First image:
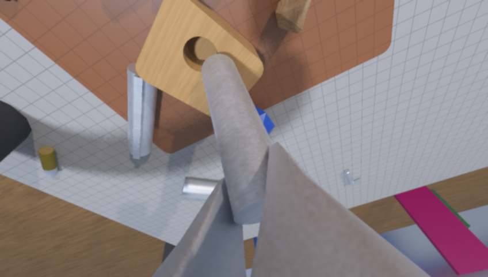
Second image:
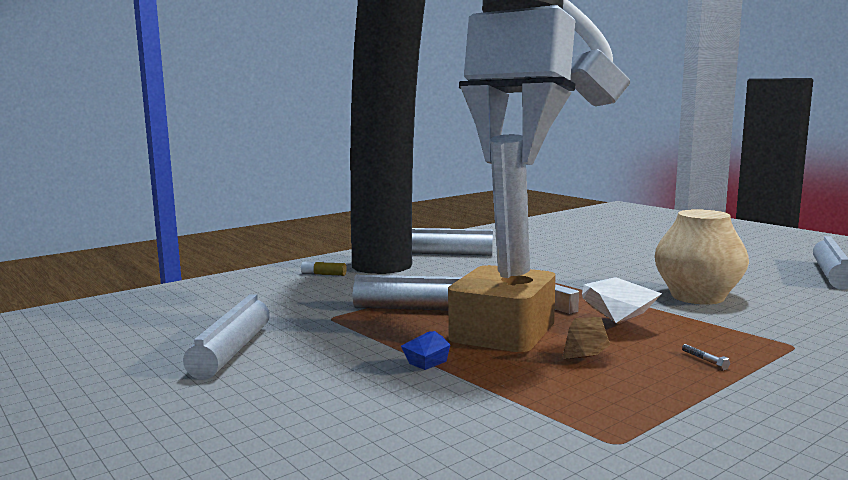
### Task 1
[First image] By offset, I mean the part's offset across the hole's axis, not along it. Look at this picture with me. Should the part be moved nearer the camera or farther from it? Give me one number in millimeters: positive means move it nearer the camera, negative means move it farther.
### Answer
+6.1 mm

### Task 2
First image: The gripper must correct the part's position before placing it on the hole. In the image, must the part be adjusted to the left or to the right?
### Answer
To the left

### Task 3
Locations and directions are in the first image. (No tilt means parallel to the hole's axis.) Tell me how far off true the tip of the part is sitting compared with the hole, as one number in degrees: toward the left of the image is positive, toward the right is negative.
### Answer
9°

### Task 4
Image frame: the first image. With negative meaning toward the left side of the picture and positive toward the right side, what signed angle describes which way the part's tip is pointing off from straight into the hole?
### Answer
-9°

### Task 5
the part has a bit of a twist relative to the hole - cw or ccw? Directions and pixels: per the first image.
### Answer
cw

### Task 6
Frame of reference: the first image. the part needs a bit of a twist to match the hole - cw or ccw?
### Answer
ccw

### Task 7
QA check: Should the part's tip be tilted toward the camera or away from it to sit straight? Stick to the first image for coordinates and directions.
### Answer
The tip should be tilted 5° away from the camera.

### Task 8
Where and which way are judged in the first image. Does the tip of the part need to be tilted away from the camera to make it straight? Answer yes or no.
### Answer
yes

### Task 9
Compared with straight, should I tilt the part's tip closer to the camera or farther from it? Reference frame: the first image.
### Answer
Farther from the camera.
